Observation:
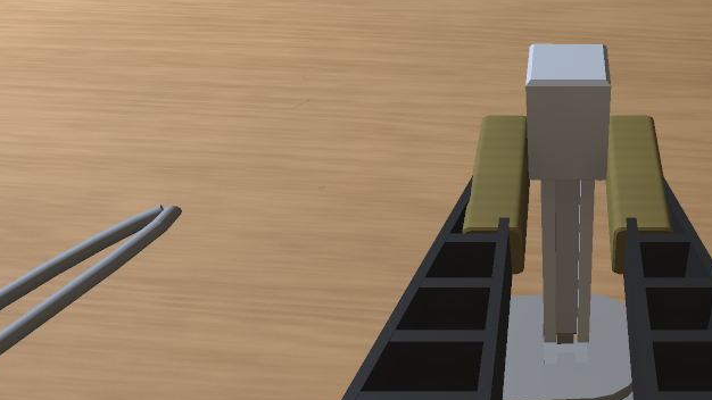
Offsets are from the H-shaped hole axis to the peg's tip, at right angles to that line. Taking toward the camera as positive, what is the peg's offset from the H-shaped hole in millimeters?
1.1 mm
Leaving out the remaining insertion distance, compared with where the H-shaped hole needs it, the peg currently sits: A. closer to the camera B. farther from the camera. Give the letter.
A
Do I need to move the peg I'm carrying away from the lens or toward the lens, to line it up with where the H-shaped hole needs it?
I need to move it away from the lens.
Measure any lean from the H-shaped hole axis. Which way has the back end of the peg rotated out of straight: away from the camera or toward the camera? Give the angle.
Away from the camera, 3.3°
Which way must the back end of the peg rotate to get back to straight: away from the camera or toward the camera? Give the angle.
Toward the camera, 3.3°
